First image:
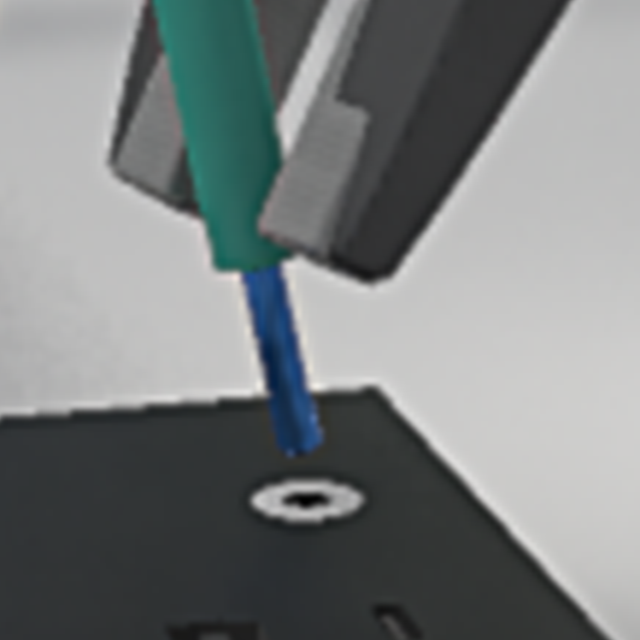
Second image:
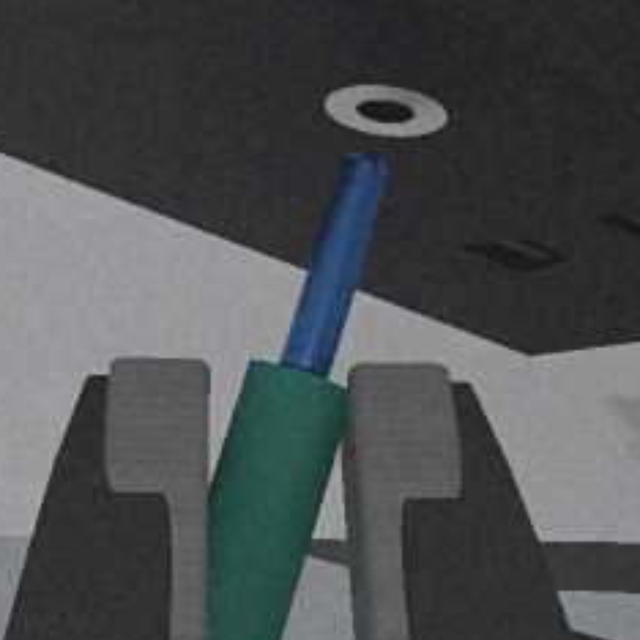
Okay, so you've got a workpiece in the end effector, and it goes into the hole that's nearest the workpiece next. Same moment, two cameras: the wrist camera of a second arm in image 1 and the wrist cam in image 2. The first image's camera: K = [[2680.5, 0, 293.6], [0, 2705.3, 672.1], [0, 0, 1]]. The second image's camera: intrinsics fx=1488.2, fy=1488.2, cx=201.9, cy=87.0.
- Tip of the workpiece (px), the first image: x=301, y=450
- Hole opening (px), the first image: x=307, y=500
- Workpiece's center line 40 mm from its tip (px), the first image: x=205, y=10
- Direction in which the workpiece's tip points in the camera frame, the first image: [0.21, 0.91, 0.36]
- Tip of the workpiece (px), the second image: x=368, y=160
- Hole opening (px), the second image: x=385, y=111
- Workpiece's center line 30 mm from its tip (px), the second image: x=253, y=533
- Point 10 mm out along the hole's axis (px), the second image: x=371, y=227
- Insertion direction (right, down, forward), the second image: [0.16, -0.90, 0.40]
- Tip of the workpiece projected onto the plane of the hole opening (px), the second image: x=375, y=108
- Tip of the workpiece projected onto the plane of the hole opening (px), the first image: x=301, y=497
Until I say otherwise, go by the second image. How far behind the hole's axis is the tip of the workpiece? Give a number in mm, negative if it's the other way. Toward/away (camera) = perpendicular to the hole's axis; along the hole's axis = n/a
0
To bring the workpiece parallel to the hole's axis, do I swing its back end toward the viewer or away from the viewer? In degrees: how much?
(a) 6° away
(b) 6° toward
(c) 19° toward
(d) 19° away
b
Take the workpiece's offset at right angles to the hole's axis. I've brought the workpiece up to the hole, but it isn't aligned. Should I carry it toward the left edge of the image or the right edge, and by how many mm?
The right edge, 1 mm
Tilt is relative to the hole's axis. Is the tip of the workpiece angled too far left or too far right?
Too far right
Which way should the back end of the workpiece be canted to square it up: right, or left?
It should be canted right.
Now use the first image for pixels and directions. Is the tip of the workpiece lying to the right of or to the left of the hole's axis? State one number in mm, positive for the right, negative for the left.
-1
